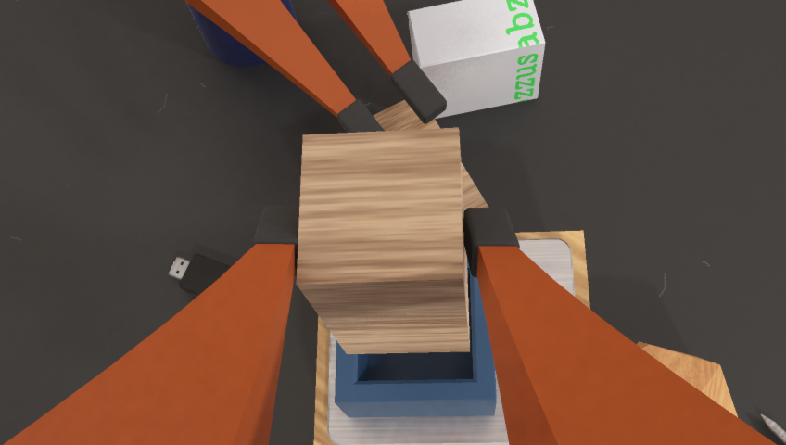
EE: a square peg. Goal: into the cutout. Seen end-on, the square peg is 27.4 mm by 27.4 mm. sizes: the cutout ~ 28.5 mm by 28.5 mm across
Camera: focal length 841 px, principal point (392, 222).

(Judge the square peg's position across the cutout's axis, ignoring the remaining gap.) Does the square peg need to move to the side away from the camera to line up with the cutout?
No

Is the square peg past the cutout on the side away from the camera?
Yes
